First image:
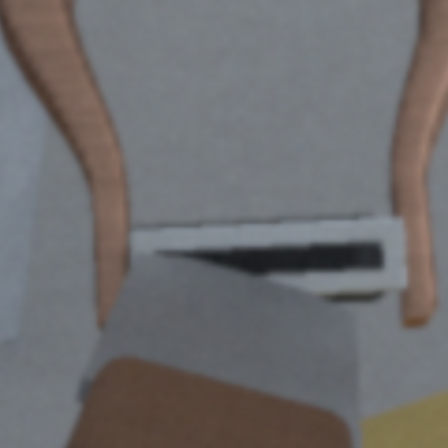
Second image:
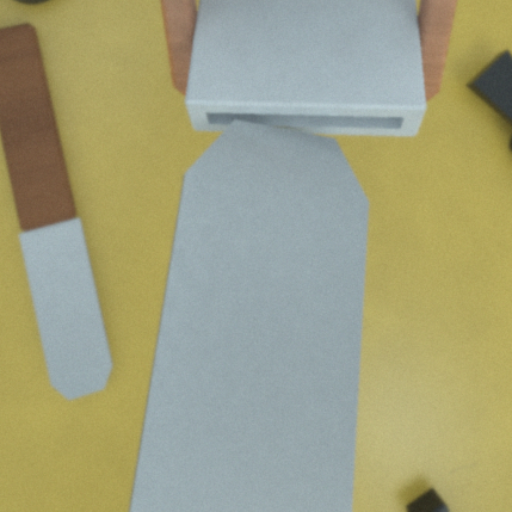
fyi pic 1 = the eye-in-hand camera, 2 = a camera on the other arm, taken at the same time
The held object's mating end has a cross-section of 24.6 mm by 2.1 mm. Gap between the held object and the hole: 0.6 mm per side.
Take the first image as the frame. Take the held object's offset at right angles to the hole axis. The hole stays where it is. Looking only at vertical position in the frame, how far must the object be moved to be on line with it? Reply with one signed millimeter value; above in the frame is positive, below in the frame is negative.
+2.0 mm
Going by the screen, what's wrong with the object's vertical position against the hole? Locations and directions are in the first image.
It's low
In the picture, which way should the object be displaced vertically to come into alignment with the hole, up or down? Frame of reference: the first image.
Up
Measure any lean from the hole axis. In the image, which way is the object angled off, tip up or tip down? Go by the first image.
Tip up
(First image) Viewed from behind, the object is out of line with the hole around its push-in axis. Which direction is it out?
Clockwise
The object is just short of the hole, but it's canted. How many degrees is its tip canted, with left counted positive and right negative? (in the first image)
-4°
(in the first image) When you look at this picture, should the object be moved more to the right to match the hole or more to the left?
right
